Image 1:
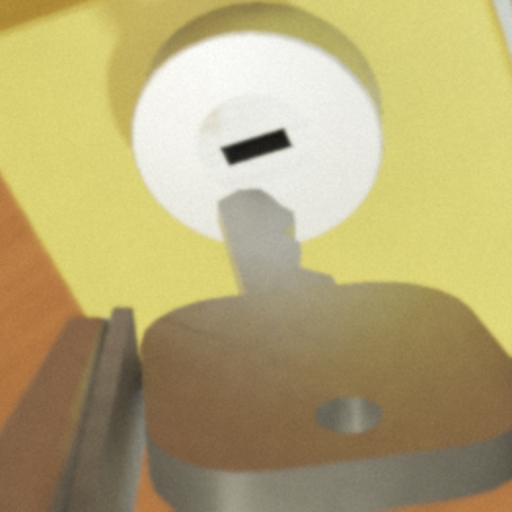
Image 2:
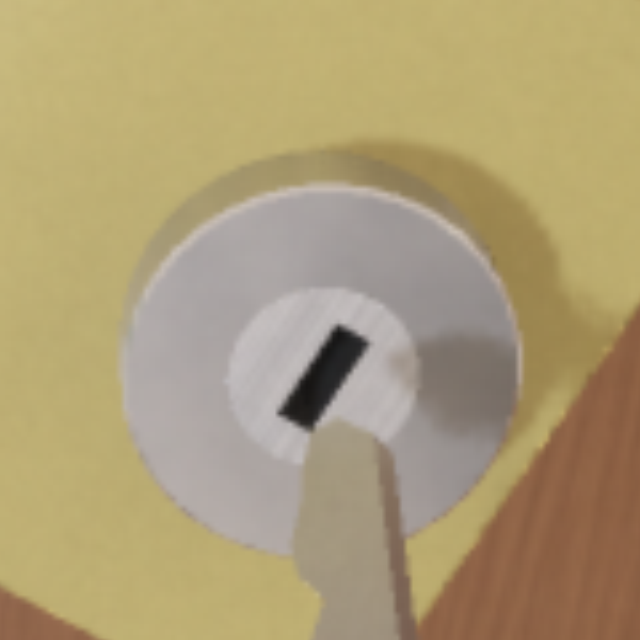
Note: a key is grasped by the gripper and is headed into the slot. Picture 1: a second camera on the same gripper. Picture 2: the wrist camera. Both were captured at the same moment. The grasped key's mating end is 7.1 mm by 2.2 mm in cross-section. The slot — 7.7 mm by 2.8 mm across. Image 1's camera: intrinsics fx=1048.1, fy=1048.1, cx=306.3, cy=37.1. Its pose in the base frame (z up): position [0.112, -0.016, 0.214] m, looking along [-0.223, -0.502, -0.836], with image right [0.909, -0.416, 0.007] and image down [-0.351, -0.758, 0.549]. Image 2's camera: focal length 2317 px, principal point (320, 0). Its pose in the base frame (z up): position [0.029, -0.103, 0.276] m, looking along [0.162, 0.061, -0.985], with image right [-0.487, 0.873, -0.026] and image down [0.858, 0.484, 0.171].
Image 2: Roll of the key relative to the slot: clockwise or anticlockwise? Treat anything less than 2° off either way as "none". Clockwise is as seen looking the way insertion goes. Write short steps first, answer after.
Across its leading end, its midline runs from (319, 441) to (346, 426)
Matched to the slot, that would run from (323, 444) to (342, 423)
So it's rolled about 20° clockwise
Answer: clockwise
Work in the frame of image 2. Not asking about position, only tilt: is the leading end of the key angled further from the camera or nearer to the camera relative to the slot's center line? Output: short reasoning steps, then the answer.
Leading end at (333, 434)
10 mm back along its center line: (345, 553)
If it were straight, that would be at (348, 504)
The difference has a component of 52.9 px further from the camera
At about 15.02 px/mm, that's 52.9 / 15.02 = 3.5 mm
Its tail end leans asin(3.5 / 10) = 20° that way, so its leading end points nearer to the camera
Answer: nearer
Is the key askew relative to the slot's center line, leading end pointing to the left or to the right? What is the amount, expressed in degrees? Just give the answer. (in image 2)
right, 5°
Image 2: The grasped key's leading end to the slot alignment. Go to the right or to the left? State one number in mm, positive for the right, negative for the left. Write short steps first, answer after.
Leading end at (333, 434), slot at (323, 377)
Gap along the axis ≈ 9.4 mm
Pushed straight in, it lands at (320, 376)
Its miss has a component of 2.7 px to the left
Scale that way ≈ 14.63 px/mm
Offset = 2.7 / 14.63 = 0.2 mm
Answer: 0.2
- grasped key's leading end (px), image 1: (249, 198)
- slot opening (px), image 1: (256, 146)
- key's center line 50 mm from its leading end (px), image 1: (366, 480)
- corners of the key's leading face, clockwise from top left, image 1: (238, 189), (259, 187), (260, 208), (239, 210)
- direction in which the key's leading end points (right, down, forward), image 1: [-0.18, -0.16, 0.97]
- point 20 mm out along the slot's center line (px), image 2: (352, 510)
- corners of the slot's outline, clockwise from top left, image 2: (337, 322), (371, 342), (310, 432), (276, 413)
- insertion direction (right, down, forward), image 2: [-0.09, -0.24, 0.97]
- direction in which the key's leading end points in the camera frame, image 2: [-0.07, -0.57, 0.82]
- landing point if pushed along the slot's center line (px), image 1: (257, 148)
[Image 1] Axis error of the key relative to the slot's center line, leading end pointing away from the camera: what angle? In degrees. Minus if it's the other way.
19
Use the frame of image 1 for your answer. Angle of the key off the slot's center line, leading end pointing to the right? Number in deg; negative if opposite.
-10
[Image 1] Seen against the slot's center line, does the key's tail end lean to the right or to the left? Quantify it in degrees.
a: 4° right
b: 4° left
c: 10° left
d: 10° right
d
